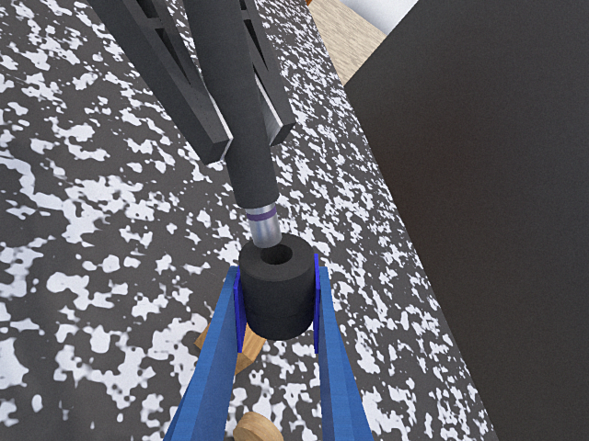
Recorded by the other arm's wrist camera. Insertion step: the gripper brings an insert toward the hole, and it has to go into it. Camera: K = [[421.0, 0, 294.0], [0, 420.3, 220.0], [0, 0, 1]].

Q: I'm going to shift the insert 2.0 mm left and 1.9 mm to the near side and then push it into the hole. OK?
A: No. That move goes the wrong way. Swing the insert's rear end 8° right and 7° to the near side, pivoting on its tip. Shift the insert 2.0 mm right and 1.9 mm to the near side. Then guide it straight in.
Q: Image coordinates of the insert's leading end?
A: (268, 240)
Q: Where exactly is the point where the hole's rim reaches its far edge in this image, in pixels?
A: (275, 244)
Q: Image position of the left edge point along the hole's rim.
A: (259, 255)
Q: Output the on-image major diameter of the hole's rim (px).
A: 33 px
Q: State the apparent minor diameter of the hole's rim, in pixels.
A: 21 px
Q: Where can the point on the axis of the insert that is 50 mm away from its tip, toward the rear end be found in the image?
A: (220, 39)
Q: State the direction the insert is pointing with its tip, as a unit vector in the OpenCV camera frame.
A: [0.17, 0.87, 0.47]
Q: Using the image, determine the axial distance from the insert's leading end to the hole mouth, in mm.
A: 3.3 mm
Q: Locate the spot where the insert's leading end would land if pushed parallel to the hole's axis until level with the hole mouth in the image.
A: (268, 250)
